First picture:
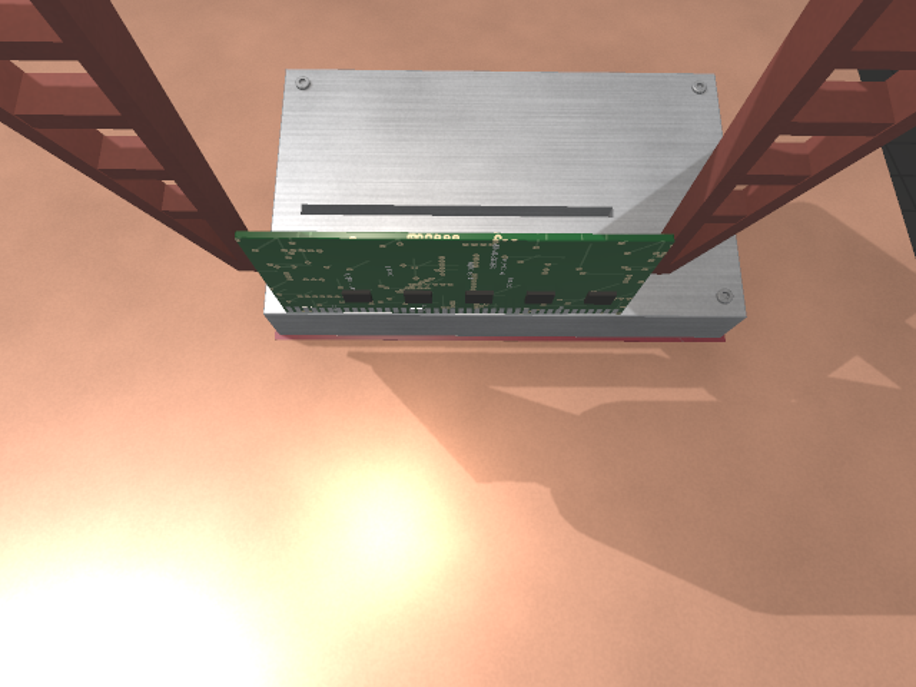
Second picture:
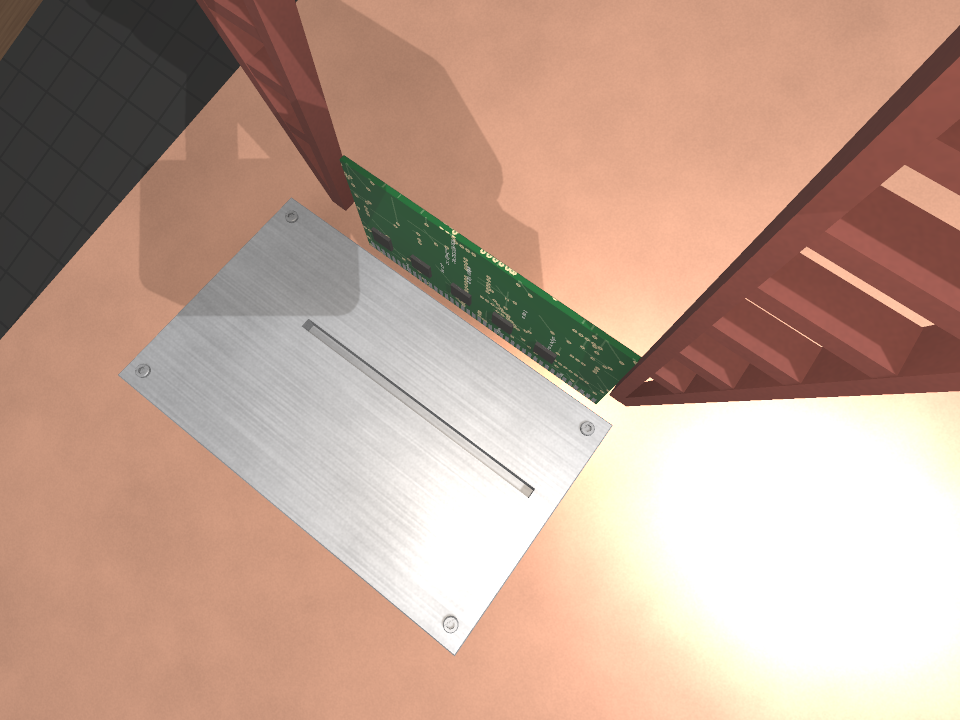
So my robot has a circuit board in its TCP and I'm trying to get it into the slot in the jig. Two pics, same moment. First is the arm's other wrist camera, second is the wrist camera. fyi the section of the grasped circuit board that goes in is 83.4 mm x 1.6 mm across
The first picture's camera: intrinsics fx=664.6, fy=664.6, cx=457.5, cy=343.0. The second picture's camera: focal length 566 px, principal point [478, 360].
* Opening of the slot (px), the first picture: [457, 210]
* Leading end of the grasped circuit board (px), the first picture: [453, 310]
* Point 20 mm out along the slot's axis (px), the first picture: [458, 171]
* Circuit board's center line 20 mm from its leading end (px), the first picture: [454, 280]
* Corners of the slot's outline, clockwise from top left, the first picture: [303, 204], [610, 206], [611, 217], [302, 214]
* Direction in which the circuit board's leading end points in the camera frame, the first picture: [-0.01, 0.29, 0.96]
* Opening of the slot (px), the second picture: [413, 404]
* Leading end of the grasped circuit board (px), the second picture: [479, 319]
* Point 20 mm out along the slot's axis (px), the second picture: [406, 387]
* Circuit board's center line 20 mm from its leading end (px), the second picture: [481, 292]
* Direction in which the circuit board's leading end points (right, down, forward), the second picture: [-0.01, 0.29, 0.96]
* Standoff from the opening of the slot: 6.1 mm
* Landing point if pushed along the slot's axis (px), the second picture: [479, 326]
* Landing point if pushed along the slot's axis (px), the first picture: [453, 318]
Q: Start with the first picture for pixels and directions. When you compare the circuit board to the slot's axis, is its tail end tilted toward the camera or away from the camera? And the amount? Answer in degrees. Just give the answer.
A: 0°
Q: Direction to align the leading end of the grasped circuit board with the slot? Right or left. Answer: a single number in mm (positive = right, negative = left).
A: 0.3
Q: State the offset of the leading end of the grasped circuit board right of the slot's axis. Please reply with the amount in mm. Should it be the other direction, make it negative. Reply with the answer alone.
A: -0.3
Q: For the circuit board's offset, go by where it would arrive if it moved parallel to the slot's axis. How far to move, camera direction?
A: 31.1 mm away from the camera.
